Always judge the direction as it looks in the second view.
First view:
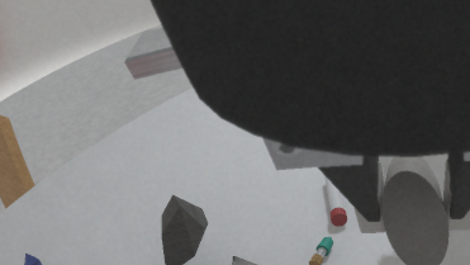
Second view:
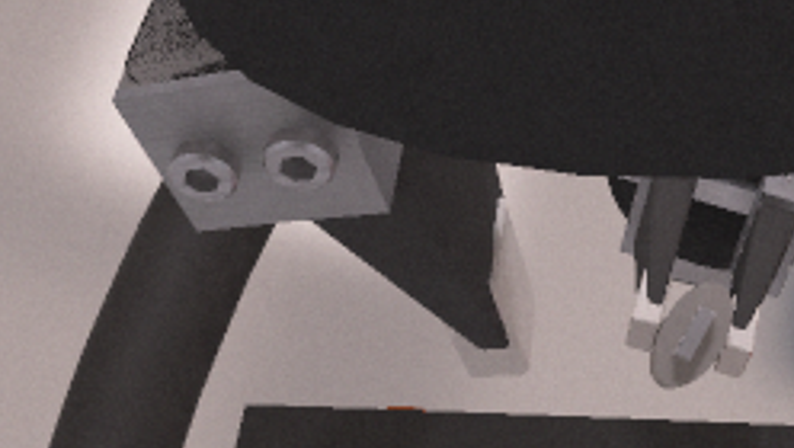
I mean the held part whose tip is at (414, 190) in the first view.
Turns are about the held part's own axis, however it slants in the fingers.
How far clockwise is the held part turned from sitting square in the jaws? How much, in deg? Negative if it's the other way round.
12
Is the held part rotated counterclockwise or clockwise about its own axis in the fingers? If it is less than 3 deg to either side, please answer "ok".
Clockwise
